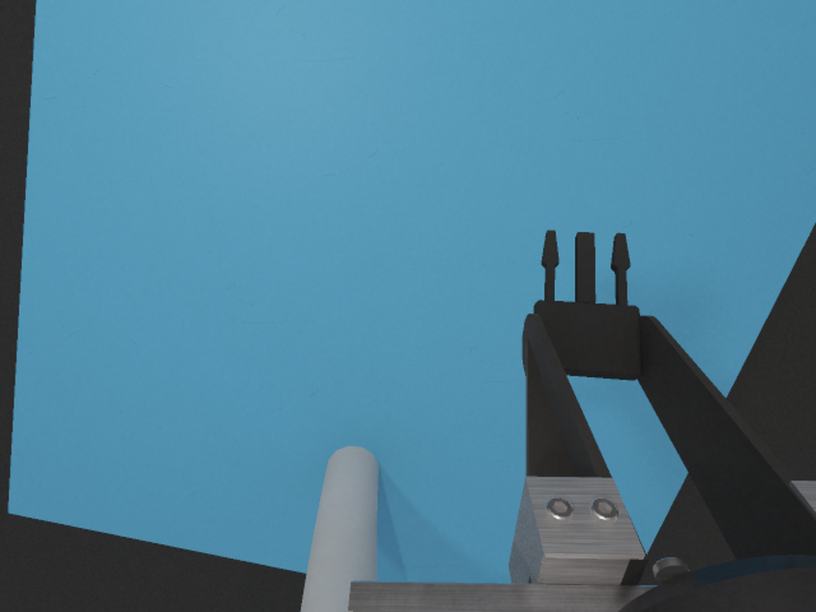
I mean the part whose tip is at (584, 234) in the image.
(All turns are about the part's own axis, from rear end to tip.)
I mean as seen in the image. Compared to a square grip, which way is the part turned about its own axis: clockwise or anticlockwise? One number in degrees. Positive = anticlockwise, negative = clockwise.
+6
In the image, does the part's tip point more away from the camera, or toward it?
Away
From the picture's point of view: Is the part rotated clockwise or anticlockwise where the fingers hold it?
Anticlockwise
